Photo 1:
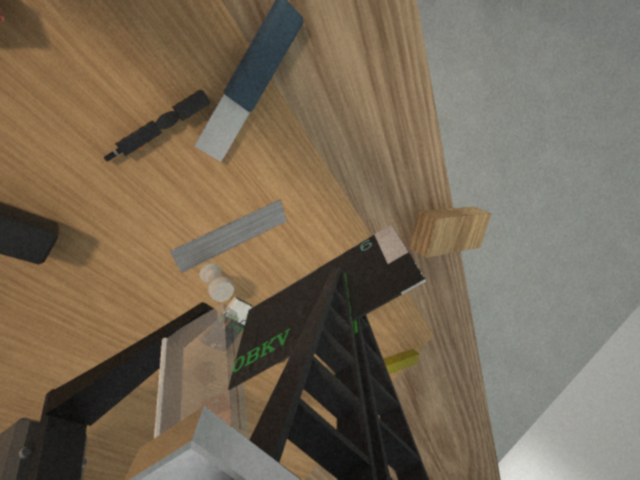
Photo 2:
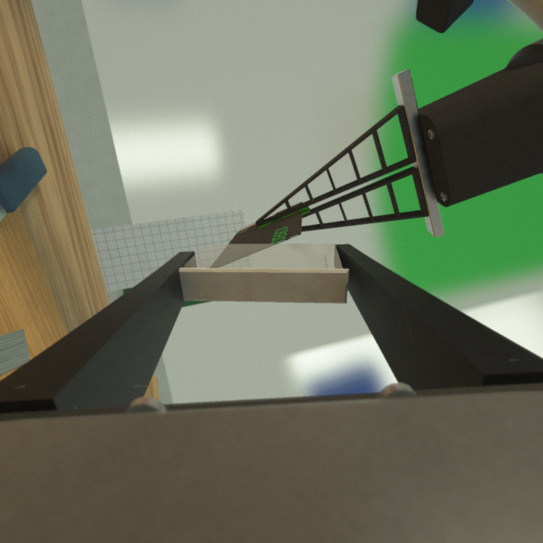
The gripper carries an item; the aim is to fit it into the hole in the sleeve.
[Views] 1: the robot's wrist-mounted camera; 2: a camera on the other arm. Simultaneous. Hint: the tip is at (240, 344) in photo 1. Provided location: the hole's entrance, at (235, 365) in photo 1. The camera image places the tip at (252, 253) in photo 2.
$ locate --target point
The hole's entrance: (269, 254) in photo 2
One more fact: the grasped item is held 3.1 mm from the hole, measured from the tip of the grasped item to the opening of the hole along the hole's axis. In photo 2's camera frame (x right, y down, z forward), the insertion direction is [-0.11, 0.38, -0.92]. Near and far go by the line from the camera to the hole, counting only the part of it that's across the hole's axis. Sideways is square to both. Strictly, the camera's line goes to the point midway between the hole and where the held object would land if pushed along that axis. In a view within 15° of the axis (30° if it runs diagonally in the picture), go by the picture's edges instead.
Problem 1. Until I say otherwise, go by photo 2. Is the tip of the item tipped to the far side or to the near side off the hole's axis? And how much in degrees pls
1 degree to the far side
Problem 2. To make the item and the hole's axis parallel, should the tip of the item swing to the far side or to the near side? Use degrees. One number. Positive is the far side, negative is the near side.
-1
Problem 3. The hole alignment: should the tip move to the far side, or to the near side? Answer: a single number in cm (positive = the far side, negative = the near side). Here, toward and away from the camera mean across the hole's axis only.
-0.46
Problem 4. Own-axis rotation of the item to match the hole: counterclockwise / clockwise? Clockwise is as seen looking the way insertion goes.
counterclockwise
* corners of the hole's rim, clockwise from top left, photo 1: (230, 316), (232, 317), (241, 426), (239, 426)
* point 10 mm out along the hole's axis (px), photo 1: (253, 355)
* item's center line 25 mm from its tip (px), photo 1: (284, 318)
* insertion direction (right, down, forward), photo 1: [-0.85, 0.50, 0.17]
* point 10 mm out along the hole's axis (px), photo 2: (271, 248)
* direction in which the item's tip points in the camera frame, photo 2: [-0.11, 0.40, -0.91]
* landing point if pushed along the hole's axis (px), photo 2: (251, 255)
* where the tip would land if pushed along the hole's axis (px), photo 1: (234, 347)
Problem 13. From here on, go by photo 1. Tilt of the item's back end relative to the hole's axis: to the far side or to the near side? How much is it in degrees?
1 degree to the near side
